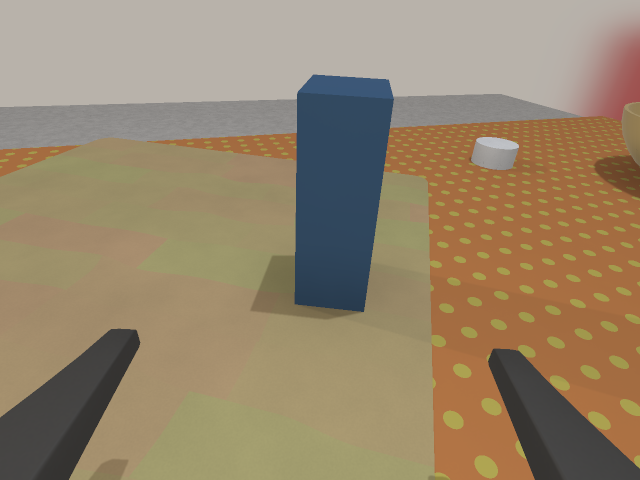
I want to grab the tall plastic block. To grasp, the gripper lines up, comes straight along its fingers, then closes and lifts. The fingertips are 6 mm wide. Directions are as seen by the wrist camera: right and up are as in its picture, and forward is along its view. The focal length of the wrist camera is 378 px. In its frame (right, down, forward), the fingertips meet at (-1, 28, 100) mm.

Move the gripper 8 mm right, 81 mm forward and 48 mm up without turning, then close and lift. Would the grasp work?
Yes

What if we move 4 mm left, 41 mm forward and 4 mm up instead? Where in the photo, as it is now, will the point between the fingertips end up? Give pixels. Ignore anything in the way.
(304, 305)

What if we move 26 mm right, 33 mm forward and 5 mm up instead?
(391, 306)

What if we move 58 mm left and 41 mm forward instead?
(158, 315)

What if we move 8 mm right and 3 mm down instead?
(345, 356)
